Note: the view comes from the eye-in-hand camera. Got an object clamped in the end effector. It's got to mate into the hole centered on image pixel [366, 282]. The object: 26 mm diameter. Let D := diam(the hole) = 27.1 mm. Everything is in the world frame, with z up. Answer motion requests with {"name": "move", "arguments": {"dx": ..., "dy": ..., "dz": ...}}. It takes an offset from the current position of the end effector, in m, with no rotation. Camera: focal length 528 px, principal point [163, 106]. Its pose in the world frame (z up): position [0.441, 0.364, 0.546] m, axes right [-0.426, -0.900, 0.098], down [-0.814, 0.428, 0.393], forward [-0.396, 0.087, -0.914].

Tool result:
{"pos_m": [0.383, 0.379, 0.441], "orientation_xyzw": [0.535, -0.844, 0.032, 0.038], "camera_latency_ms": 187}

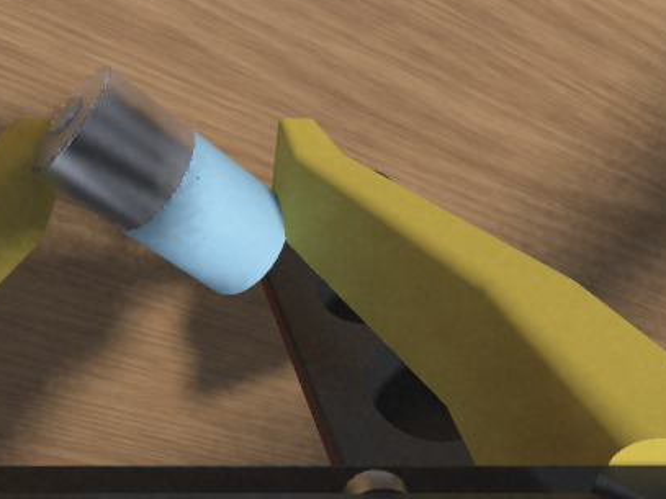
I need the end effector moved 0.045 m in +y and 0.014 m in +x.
{"name": "move", "arguments": {"dx": 0.014, "dy": 0.045, "dz": 0.000}}

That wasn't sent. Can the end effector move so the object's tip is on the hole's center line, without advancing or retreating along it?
{"name": "move", "arguments": {"dx": -0.001, "dy": -0.026, "dz": -0.013}}
